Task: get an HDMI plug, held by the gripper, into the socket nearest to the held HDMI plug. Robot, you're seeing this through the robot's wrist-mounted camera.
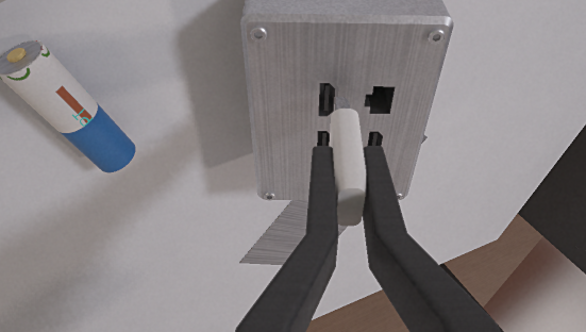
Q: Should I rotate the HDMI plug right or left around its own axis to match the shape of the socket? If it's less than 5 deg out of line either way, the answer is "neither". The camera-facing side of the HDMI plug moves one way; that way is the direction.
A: neither
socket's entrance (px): (326, 100)
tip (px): (341, 112)
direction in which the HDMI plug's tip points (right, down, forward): [-0.02, -0.67, 0.74]
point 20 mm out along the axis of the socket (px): (329, 141)
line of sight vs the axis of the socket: 40 deg
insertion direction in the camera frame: [-0.02, -0.67, 0.75]
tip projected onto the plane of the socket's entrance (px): (340, 99)
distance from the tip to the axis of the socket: 4.6 mm
